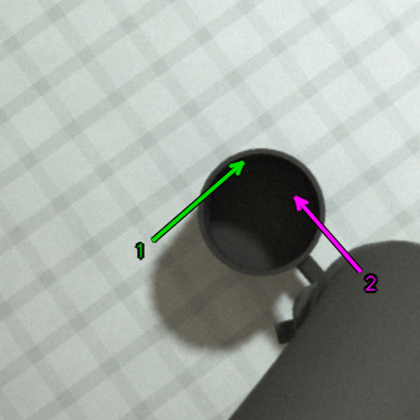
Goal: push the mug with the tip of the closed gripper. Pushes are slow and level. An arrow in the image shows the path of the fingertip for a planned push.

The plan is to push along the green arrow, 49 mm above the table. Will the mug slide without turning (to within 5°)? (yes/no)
no
